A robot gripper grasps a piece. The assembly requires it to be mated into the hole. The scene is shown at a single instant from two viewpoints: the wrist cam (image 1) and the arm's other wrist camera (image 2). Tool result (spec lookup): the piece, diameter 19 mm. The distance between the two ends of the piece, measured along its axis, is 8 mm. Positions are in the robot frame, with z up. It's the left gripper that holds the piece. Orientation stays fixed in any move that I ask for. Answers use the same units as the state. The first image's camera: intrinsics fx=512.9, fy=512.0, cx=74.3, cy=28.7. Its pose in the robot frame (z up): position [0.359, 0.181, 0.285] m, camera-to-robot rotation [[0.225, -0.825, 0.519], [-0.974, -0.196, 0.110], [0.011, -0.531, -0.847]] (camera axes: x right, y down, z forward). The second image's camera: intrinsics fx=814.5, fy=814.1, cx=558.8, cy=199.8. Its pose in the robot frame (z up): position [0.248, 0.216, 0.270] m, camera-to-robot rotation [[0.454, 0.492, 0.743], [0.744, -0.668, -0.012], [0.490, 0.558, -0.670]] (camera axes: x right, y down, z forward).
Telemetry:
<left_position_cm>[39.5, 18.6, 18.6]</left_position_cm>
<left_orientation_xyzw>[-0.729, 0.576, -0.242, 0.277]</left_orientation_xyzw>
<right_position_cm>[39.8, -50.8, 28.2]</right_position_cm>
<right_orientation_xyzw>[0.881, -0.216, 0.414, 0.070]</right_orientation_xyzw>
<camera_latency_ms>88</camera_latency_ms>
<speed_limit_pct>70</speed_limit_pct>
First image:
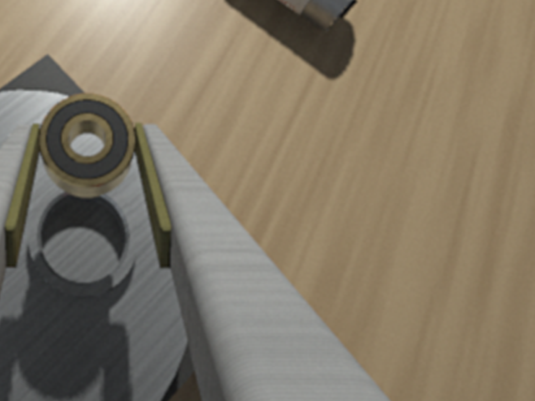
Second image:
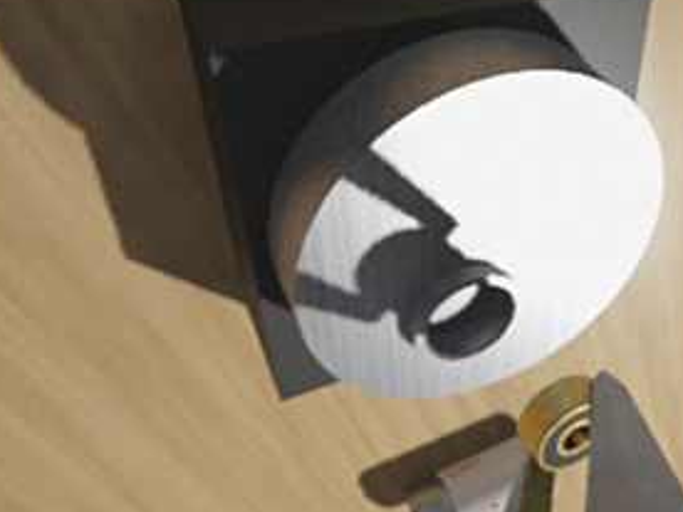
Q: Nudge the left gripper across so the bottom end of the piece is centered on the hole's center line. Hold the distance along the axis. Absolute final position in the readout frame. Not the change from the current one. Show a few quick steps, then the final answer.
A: Now at [39.5, 18.6, 18.6]
Move by [-1.2, -0.2, 0.0]
x: 39.5 - 1.2 = 38.3
y: 18.6 - 0.2 = 18.4
z: 18.6 + 0.0 = 18.6
So: [38.3, 18.4, 18.6]

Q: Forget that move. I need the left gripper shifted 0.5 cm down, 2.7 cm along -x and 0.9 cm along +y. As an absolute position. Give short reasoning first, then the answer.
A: Now at [39.5, 18.6, 18.6]
Move by [-2.7, 0.9, -0.5]
x: 39.5 - 2.7 = 36.8
y: 18.6 + 0.9 = 19.5
z: 18.6 - 0.5 = 18.1
So: [36.8, 19.5, 18.1]

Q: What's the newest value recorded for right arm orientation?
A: [0.881, -0.216, 0.414, 0.070]
